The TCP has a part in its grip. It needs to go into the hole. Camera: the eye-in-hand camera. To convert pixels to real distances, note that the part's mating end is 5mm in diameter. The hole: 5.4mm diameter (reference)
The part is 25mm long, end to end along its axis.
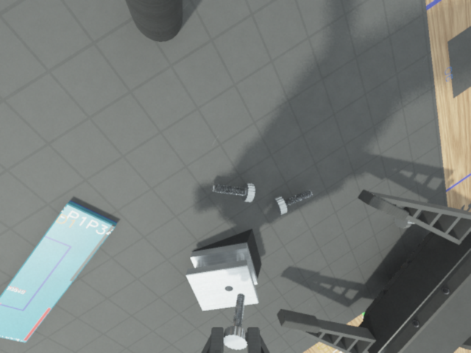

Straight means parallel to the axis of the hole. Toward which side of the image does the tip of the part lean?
Right
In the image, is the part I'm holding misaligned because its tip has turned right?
Yes
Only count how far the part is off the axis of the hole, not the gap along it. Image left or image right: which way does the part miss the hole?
Image right
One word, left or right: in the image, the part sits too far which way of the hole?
right
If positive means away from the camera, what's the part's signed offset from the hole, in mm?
-6 mm
